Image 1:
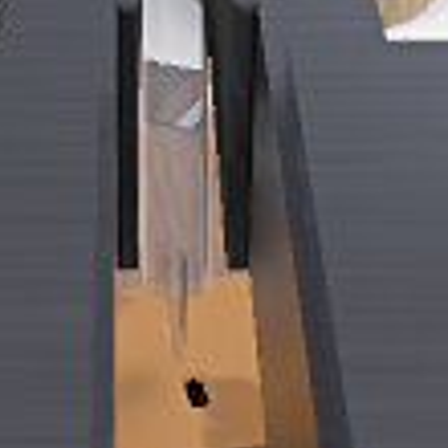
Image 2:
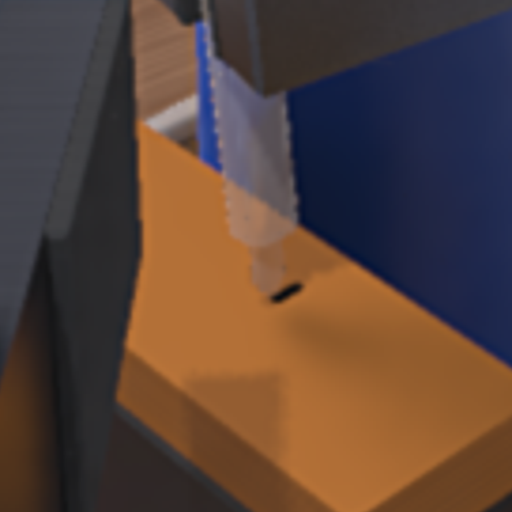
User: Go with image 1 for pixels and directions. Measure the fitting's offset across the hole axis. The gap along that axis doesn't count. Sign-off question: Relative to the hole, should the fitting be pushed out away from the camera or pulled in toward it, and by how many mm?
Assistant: In toward the camera, 2.7 mm
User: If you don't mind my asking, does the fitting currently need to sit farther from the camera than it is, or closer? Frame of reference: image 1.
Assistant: closer
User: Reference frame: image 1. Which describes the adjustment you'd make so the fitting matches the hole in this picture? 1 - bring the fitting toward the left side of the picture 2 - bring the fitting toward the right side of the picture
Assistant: 2
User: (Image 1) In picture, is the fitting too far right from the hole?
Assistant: No
